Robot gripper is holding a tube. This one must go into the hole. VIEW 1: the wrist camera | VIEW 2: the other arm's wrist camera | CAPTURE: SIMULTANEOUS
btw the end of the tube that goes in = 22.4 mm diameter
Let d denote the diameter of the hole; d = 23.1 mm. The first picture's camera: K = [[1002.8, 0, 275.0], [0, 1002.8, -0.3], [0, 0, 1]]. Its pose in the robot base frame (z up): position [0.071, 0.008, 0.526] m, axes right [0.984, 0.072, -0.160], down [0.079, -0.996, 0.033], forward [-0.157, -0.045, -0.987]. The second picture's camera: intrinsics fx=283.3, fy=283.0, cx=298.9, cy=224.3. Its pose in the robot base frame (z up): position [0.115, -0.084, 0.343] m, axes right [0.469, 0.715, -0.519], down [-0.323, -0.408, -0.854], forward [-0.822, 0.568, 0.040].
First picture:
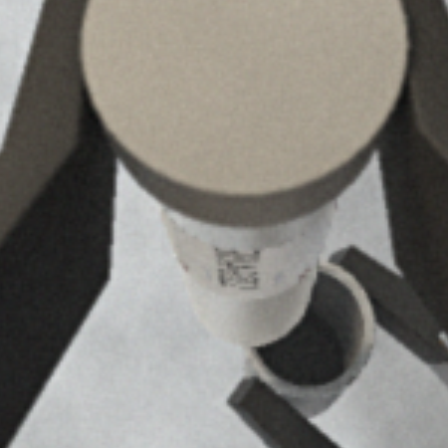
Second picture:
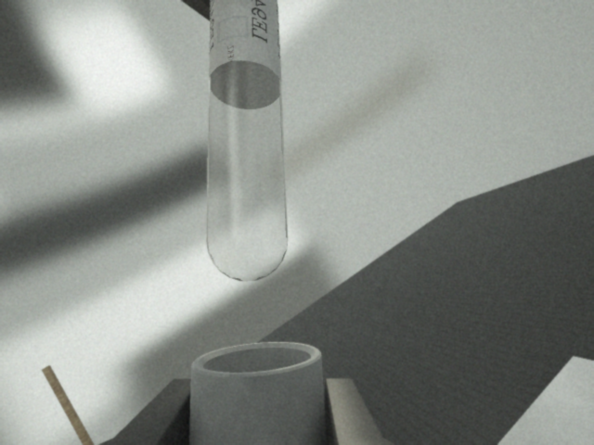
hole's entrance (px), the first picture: [308, 326]
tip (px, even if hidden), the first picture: [249, 292]
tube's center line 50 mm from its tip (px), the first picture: [248, 231]
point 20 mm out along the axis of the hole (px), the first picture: [313, 310]
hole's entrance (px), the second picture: [258, 354]
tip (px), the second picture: [248, 280]
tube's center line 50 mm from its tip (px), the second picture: [246, 116]
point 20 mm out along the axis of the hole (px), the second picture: [256, 263]
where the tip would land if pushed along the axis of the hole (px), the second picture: [249, 344]
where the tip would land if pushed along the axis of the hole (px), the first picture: [250, 306]
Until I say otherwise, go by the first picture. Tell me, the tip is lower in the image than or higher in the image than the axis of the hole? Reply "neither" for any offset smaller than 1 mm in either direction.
higher
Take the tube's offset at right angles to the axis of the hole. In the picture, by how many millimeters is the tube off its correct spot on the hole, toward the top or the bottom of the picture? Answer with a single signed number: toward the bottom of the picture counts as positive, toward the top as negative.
-3.8 mm
